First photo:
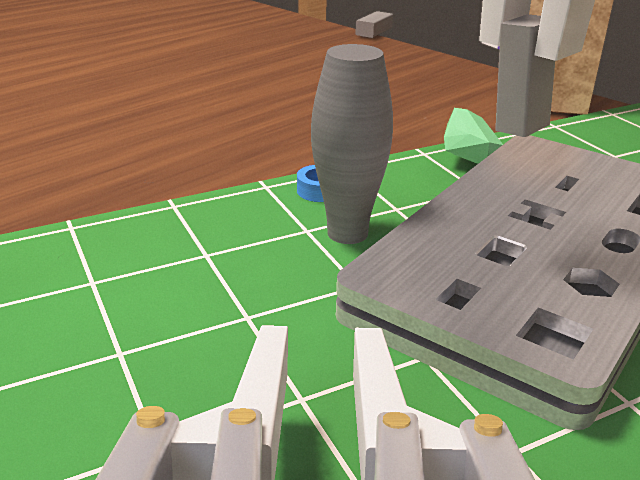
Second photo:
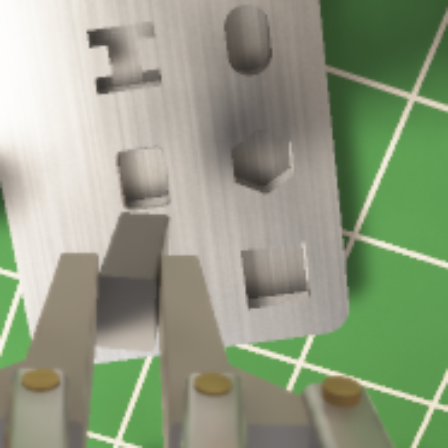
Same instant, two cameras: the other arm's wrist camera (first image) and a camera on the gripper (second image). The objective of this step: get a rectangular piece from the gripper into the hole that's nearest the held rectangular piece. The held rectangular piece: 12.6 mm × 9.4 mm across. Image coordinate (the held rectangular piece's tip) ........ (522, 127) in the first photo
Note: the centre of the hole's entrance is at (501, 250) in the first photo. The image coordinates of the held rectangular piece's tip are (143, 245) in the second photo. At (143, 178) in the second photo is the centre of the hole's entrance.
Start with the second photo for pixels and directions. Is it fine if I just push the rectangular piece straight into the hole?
Not yet. Tilt the rectangular piece's back end 6° right, pivoting on its tip. Roll it 10° counterclockwise, as seen from its back end. Then slide it straight in.
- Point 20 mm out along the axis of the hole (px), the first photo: (512, 190)
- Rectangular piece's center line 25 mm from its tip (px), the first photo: (529, 31)
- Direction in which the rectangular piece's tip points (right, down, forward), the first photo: [0.07, 0.88, 0.47]
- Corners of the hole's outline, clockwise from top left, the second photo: (116, 153), (161, 147), (169, 203), (125, 209)
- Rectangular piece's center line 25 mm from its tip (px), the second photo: (127, 306)
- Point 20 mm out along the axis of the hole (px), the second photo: (143, 210)
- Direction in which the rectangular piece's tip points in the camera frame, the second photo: [0.12, -0.28, 0.95]
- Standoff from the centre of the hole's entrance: 38.7 mm
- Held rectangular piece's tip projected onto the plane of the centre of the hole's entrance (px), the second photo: (142, 178)
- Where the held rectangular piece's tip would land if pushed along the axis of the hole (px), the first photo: (501, 250)

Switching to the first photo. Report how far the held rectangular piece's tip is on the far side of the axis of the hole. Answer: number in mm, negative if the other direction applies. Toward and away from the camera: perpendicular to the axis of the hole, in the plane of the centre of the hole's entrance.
0.0
